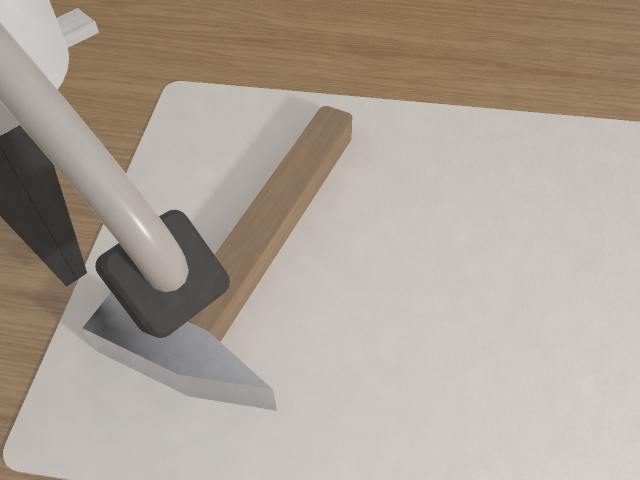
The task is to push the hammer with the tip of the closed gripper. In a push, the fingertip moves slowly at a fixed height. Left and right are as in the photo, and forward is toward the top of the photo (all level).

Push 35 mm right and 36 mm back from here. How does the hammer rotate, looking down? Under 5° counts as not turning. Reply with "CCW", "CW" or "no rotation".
CCW
